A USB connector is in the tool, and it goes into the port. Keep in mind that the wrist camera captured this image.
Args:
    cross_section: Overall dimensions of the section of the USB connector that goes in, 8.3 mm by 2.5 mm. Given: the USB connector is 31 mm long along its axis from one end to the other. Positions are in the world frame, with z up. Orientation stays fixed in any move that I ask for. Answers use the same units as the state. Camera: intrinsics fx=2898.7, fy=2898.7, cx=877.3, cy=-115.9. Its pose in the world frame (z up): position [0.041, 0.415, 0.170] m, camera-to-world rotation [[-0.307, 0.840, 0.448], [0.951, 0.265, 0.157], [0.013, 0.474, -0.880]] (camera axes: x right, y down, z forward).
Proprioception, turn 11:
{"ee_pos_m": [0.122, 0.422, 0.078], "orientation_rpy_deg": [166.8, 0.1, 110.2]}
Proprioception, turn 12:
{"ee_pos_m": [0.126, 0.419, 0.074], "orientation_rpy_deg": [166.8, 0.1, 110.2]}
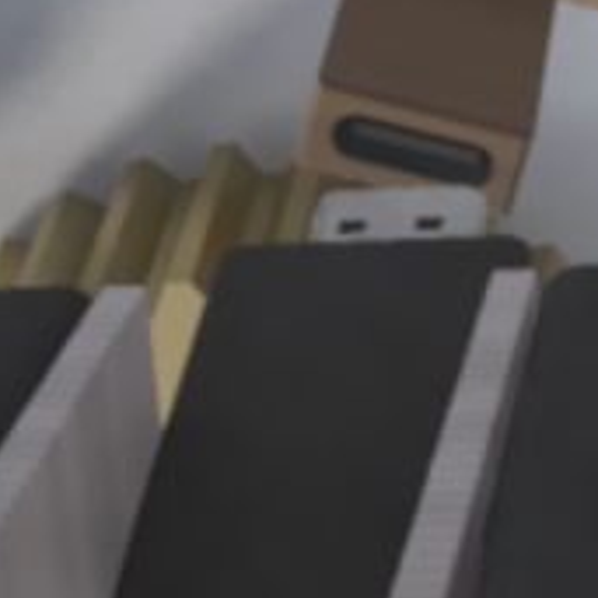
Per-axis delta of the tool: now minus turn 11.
[0.004, -0.003, -0.004]

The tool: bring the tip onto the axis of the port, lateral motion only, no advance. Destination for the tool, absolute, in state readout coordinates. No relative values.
[0.128, 0.419, 0.074]
